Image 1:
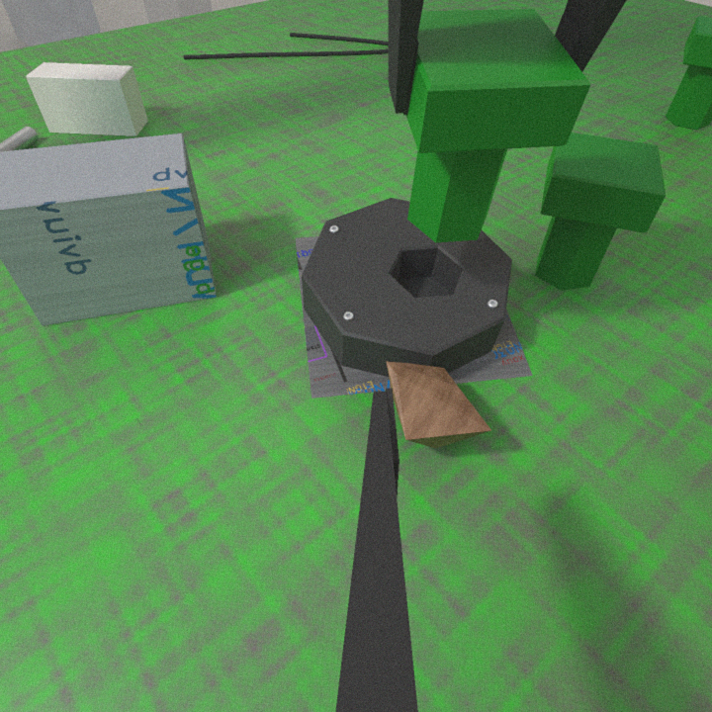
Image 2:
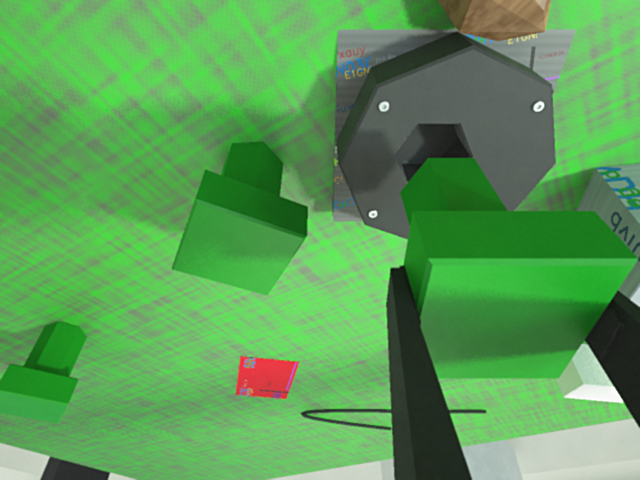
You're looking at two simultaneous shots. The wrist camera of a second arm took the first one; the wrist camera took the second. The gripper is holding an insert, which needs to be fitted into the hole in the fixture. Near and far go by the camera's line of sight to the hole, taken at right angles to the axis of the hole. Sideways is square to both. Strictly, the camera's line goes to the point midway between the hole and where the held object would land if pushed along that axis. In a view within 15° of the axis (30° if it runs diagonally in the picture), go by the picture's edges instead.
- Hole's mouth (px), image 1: (427, 270)
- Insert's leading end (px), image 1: (447, 217)
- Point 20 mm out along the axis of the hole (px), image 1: (434, 235)
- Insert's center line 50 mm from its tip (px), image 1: (477, 88)
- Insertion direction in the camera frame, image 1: [-0.03, 0.57, 0.82]
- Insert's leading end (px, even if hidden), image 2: (443, 191)
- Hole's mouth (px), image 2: (432, 156)
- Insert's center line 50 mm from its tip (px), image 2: (487, 290)
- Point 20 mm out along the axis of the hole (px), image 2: (443, 180)
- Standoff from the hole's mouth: 30.4 mm
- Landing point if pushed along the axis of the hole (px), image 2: (426, 153)
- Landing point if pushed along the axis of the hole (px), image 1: (434, 272)
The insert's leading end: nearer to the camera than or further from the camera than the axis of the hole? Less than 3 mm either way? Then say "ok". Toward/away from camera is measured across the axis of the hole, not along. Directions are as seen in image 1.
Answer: ok
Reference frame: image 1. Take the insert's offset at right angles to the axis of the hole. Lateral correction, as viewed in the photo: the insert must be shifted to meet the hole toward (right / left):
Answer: Left
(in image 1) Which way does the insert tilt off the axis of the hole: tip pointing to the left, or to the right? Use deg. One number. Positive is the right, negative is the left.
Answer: 0
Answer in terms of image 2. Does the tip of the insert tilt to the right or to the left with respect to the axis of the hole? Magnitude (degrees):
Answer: 0 degrees
